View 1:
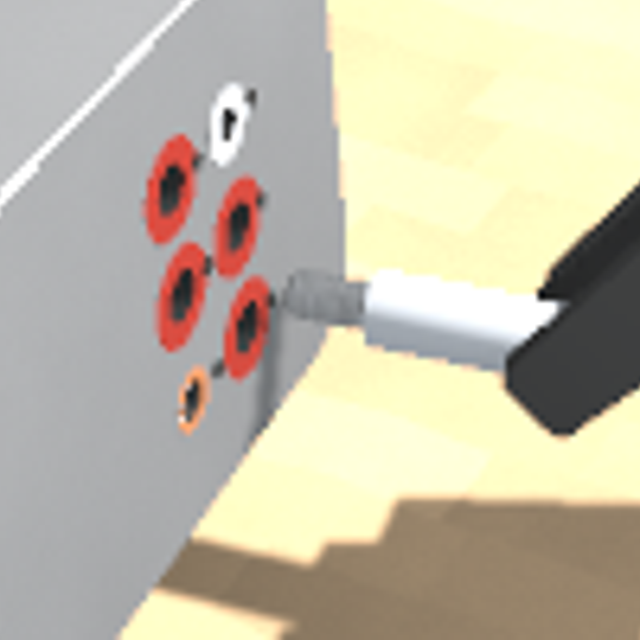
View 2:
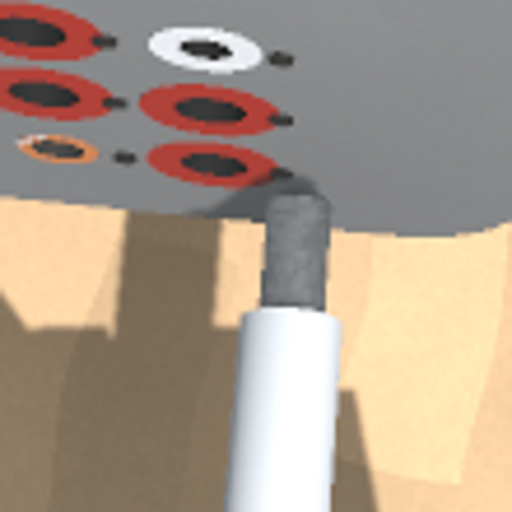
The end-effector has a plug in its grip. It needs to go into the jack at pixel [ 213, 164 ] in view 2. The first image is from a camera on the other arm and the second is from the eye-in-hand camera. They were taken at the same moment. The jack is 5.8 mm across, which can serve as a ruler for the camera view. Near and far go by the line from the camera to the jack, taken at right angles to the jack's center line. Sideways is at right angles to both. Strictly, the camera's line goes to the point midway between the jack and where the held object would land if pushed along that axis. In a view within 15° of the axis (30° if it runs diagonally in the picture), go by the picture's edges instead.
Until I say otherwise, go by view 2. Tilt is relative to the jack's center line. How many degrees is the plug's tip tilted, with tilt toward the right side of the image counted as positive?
-1.8°

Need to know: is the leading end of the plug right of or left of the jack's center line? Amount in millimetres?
7.6 mm right

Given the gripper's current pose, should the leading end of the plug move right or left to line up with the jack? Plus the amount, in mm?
7.6 mm left
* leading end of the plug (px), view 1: (291,291)
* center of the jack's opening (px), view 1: (247,327)
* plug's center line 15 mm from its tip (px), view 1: (408,314)
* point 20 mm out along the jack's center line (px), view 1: (403,363)
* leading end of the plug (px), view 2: (300,195)
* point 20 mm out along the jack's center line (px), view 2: (185,394)
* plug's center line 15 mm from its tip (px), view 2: (287,368)
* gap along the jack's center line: 2.0 mm
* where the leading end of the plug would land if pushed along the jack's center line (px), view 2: (302,173)
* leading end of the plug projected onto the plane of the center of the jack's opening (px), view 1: (276,288)

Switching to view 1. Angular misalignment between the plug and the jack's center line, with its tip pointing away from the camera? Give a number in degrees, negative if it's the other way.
-1.5

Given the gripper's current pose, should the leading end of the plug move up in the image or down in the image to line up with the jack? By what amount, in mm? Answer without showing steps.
4.9 mm down

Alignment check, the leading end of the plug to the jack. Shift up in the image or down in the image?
down
